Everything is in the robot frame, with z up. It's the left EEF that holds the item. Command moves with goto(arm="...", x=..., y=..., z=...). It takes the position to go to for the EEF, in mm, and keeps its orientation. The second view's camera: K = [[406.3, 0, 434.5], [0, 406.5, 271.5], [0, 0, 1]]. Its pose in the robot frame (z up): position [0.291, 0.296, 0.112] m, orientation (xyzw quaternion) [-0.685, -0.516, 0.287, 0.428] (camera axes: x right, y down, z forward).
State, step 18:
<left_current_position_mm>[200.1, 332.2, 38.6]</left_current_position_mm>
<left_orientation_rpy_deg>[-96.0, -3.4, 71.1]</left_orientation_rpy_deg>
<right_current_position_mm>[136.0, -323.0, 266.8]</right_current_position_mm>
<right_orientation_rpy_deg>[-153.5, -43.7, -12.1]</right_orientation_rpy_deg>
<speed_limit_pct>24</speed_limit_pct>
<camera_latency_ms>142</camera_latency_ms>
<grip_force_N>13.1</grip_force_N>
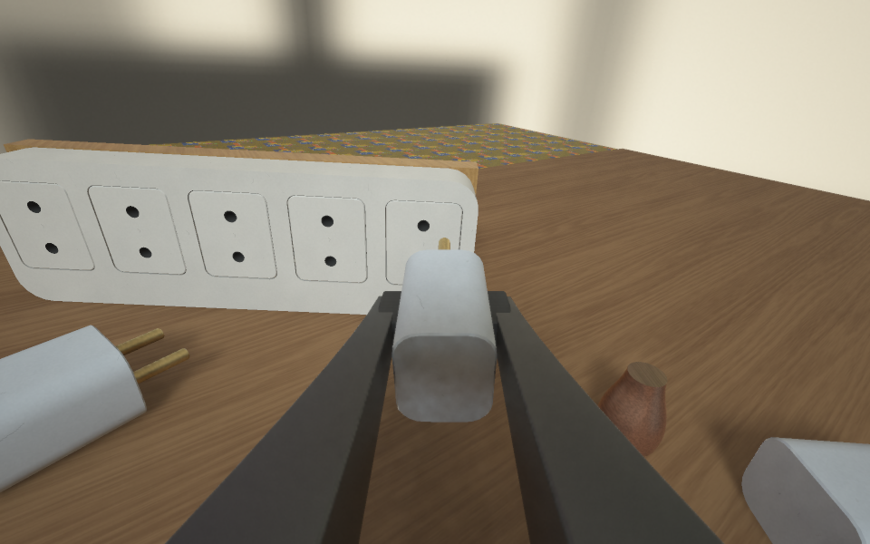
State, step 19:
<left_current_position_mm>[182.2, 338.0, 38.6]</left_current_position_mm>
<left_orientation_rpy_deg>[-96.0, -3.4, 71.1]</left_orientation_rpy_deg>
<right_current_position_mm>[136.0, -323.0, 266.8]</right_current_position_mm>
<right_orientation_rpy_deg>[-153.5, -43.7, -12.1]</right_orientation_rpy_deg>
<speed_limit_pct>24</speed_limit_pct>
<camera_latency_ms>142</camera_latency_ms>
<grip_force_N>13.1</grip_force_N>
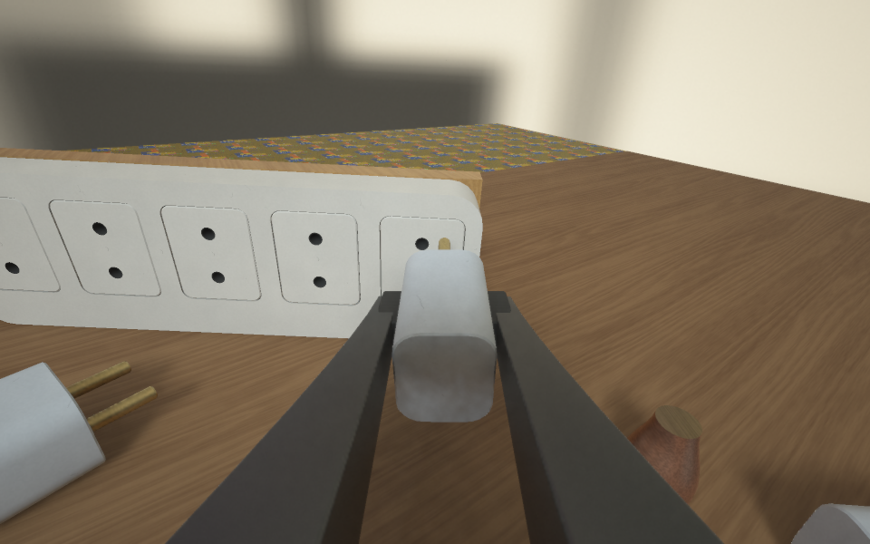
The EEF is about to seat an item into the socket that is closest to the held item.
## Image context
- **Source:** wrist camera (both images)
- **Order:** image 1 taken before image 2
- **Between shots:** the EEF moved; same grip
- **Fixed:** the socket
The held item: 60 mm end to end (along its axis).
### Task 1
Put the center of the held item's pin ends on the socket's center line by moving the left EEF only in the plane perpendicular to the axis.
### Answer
goto(arm="left", x=179.4, y=329.5, z=35.5)

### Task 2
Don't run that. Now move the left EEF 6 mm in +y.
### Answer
goto(arm="left", x=182.2, y=344.0, z=38.6)
